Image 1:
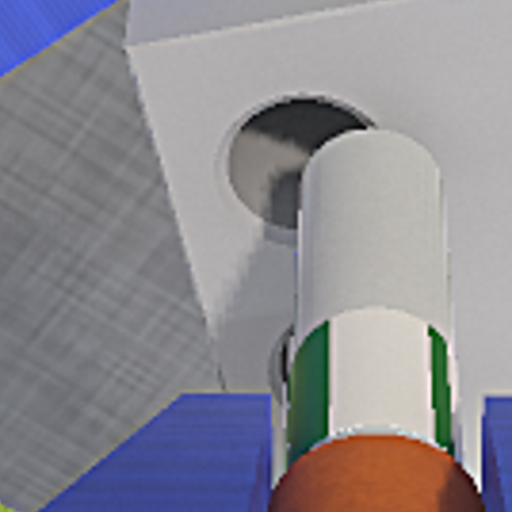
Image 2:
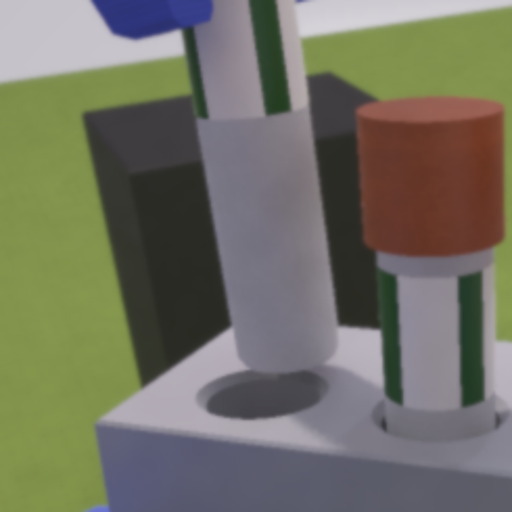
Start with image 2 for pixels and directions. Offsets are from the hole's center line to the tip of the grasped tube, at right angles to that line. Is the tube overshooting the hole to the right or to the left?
right
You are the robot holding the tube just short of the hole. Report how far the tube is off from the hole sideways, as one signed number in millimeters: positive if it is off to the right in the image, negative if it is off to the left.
+3 mm
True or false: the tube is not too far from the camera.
False
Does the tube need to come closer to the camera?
Yes.
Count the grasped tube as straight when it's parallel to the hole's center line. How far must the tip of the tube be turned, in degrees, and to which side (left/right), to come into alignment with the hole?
3 degrees, left
